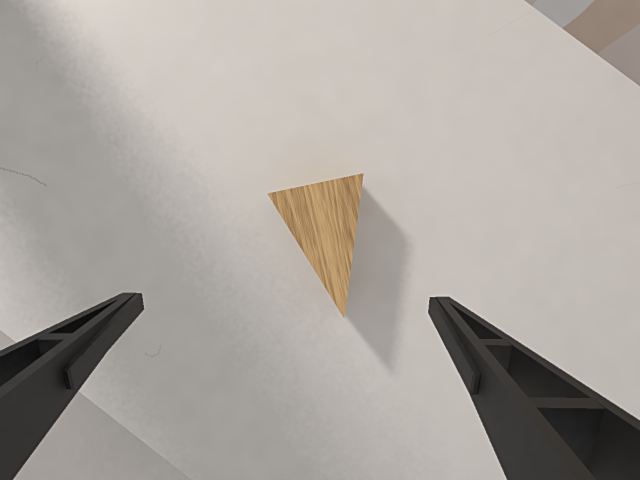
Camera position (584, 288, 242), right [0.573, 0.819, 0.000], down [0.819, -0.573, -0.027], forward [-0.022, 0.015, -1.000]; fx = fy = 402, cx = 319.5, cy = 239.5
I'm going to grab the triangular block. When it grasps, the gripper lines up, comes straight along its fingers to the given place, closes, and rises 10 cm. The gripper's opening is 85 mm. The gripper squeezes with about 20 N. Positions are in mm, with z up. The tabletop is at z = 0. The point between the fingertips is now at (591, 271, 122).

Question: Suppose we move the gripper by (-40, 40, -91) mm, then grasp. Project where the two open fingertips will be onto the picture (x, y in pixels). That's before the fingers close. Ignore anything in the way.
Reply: (240, 173) and (400, 175)

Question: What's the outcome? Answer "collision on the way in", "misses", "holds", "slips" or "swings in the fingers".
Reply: misses

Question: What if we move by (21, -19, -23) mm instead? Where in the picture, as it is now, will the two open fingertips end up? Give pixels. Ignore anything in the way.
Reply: (161, 371) and (400, 374)
